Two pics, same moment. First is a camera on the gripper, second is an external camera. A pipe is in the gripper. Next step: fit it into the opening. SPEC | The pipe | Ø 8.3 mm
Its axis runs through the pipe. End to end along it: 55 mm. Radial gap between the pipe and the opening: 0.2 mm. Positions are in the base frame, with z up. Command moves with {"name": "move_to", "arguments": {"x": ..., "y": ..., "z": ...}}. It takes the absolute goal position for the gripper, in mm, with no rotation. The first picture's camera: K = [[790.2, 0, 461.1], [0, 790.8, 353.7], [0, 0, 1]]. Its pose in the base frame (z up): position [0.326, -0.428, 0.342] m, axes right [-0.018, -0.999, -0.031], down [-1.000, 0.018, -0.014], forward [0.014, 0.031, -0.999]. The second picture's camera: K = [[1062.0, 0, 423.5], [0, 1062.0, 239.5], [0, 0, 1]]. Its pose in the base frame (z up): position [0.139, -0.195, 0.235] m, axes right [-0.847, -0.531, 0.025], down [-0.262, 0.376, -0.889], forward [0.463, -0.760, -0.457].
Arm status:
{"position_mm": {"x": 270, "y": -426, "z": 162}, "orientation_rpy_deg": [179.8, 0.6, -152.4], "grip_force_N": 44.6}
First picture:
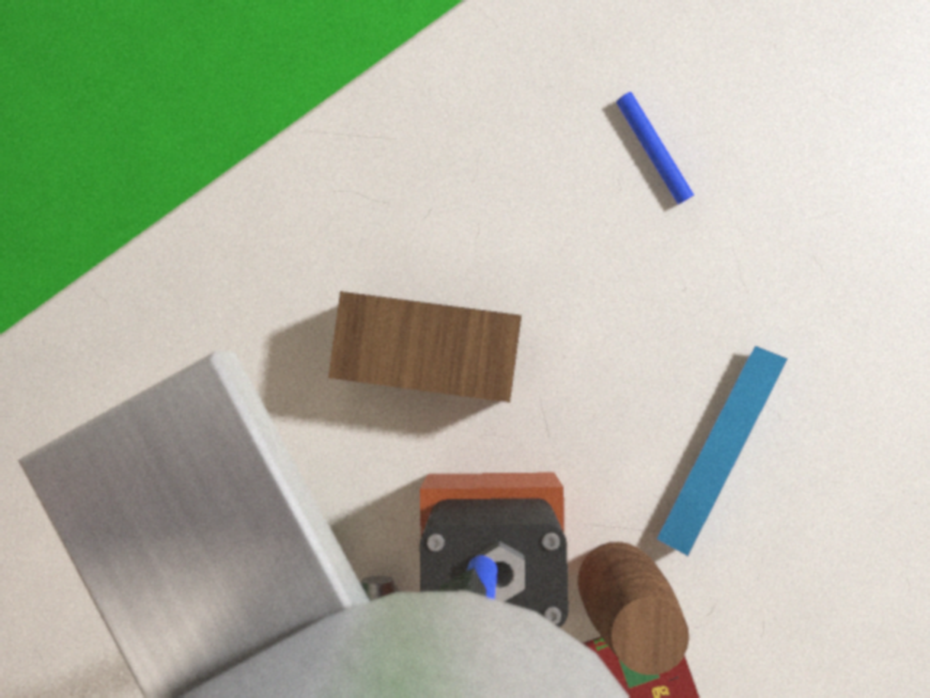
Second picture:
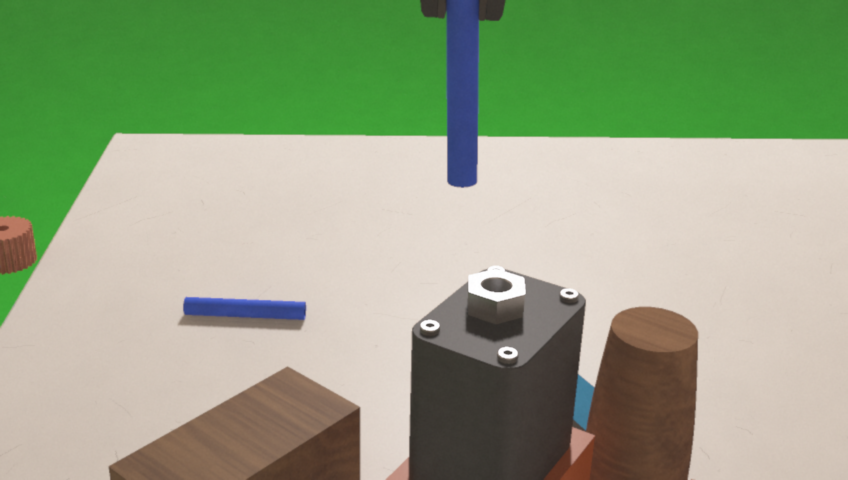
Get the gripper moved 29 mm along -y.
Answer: {"name": "move_to", "arguments": {"x": 270, "y": -455, "z": 162}}
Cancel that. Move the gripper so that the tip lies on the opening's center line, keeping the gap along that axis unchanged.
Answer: {"name": "move_to", "arguments": {"x": 260, "y": -431, "z": 162}}
